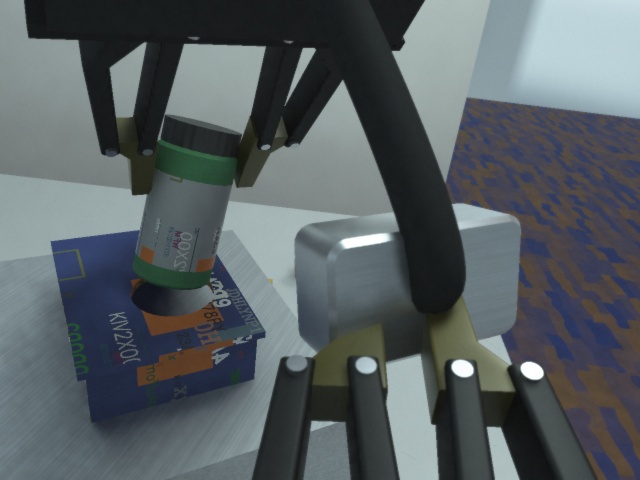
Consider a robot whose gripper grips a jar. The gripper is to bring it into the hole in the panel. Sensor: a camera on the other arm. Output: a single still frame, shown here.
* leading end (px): (171, 276)
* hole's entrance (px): (172, 291)
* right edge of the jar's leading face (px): (205, 281)
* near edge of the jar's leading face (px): (173, 289)
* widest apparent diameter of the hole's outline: 83 px
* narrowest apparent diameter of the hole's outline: 46 px
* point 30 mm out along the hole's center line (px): (172, 244)
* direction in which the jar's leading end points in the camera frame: [-0.26, 0.94, 0.22]
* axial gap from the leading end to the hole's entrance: 7.8 mm
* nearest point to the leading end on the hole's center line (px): (172, 279)
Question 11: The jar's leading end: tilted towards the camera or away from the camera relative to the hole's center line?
towards
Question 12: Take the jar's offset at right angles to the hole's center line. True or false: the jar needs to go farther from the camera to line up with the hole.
False
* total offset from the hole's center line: 3.6 mm
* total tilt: 18°
